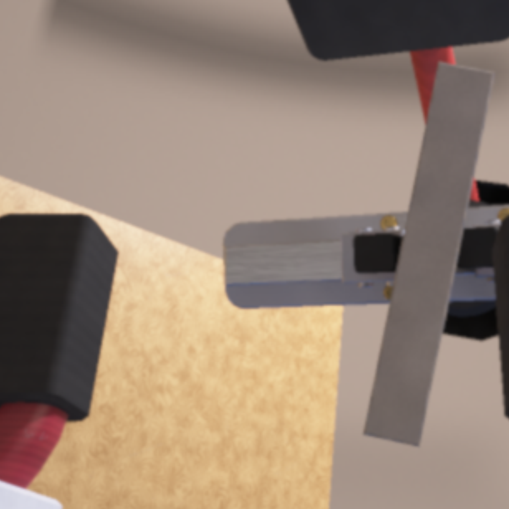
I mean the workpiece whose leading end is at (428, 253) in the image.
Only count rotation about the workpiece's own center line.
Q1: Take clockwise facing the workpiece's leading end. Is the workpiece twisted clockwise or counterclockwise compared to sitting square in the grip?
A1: clockwise
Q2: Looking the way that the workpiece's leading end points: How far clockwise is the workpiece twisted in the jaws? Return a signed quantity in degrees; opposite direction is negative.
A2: -14
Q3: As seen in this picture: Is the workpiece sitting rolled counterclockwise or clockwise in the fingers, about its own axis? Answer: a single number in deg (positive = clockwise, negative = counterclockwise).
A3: +14
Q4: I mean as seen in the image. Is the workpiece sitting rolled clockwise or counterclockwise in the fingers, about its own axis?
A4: clockwise
